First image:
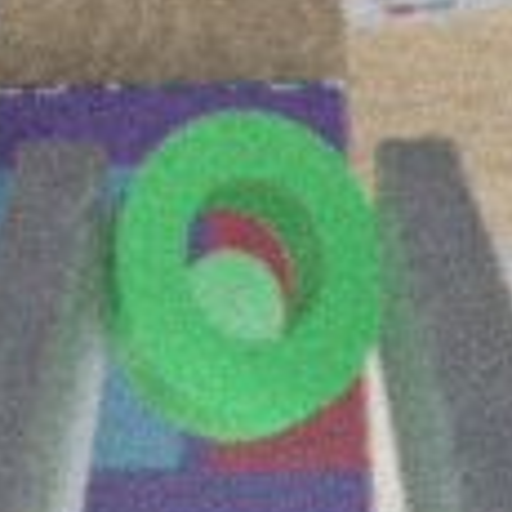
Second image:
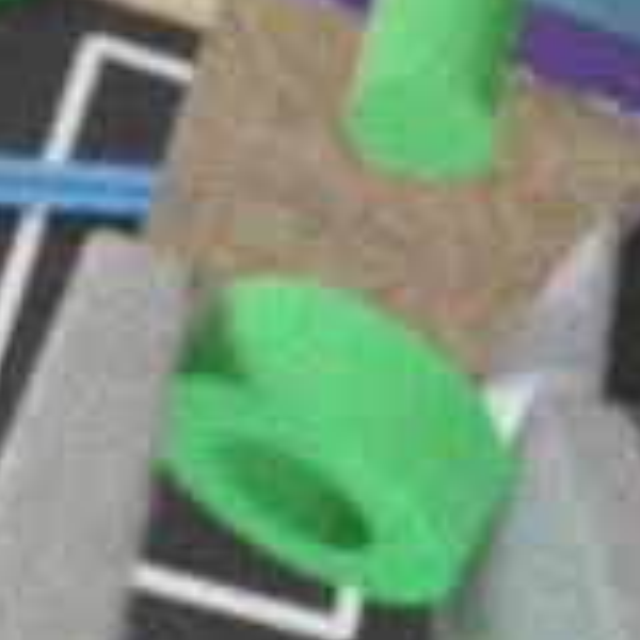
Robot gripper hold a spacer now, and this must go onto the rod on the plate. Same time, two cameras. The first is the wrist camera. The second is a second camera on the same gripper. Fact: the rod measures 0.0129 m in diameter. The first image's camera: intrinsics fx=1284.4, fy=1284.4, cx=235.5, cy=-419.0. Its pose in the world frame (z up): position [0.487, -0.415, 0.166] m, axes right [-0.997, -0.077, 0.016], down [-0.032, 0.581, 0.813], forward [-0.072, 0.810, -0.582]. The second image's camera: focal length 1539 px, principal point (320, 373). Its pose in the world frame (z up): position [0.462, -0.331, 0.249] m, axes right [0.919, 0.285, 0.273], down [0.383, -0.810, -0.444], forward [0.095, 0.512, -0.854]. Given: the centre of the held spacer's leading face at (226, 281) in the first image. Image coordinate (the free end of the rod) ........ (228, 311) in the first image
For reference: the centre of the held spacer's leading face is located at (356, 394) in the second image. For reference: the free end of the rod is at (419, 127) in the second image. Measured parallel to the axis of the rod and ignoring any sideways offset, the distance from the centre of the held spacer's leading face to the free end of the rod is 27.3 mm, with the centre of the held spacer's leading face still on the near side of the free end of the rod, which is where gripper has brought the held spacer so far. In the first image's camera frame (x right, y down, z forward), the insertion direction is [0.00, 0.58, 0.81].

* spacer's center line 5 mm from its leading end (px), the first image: (240, 268)
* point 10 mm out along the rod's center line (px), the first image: (227, 301)
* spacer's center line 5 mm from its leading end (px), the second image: (324, 444)
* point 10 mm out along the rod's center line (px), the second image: (398, 219)
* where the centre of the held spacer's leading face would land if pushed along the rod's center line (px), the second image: (419, 126)
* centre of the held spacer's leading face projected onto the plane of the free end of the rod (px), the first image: (228, 313)

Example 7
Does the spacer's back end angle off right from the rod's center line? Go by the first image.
yes

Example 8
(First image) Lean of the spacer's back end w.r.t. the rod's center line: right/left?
right

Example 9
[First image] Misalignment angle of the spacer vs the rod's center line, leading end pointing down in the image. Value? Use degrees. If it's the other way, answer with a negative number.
6

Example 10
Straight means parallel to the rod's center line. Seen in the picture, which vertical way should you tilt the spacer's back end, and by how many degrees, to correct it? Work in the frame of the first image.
Down, 6°
